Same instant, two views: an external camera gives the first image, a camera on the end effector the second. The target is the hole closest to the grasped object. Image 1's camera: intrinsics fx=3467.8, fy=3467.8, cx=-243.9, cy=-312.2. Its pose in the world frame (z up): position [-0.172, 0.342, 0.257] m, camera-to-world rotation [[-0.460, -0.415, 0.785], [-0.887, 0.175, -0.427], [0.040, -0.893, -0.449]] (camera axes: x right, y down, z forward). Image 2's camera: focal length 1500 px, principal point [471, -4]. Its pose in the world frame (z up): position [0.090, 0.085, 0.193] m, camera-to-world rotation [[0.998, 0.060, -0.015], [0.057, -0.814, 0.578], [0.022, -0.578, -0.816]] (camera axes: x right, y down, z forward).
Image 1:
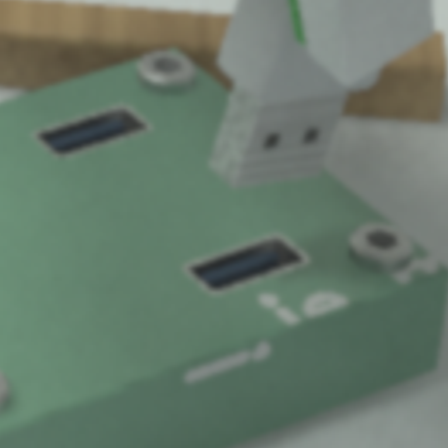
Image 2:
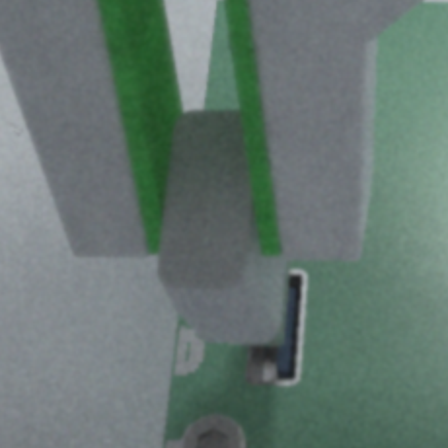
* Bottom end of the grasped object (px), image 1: [263, 171]
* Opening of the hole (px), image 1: [246, 264]
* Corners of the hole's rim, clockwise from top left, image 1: [185, 268], [277, 236], [306, 260], [213, 293]
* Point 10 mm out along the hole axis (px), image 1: [256, 186]
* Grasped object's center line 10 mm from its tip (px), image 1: [290, 91]
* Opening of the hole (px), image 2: [276, 326]
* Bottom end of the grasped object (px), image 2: [266, 287]
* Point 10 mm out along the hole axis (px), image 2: [268, 287]
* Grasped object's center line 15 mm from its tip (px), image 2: [240, 245]
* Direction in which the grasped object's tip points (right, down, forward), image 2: [0.04, 0.43, 0.90]
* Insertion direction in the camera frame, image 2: [-0.02, 0.58, 0.82]
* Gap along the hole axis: 12 mm
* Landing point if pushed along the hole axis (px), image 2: [276, 332]
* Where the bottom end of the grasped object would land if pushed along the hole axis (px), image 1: [252, 262]
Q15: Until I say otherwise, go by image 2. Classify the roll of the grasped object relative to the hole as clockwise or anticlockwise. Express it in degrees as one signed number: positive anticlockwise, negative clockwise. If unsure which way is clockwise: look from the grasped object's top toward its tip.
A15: -2
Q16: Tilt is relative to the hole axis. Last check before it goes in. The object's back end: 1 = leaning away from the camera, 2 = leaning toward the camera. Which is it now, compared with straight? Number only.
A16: 2
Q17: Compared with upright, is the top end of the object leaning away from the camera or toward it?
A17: toward
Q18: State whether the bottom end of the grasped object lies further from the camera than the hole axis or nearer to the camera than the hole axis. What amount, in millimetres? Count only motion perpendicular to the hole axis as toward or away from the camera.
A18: 1 mm nearer
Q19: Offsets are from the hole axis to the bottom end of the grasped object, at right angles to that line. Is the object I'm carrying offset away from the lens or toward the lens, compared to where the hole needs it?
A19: It's offset toward the lens.
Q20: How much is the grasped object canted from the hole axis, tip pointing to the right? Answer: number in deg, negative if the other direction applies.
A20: 6
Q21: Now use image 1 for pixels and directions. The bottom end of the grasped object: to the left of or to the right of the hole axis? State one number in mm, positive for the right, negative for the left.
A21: 1
